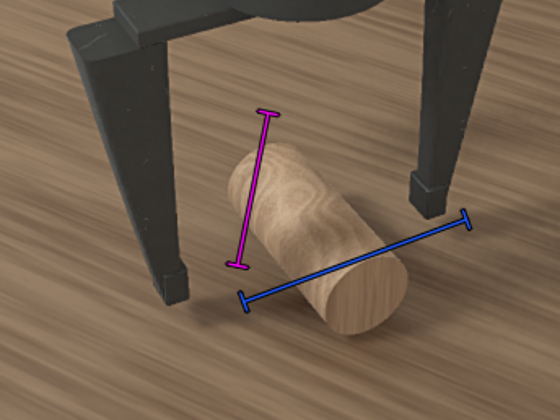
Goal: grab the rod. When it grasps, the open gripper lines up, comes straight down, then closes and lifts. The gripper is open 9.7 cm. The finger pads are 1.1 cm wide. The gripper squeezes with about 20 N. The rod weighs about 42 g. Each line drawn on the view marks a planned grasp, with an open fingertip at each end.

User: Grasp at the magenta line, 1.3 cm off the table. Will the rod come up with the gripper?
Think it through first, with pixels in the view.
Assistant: Open fingertips: [237, 265] and [268, 113]
Way in: clear.
The fingers overlap it by 2.1 cm from their tips.
They only catch its edge, so the first finger pushes it aside.
Answer: No.
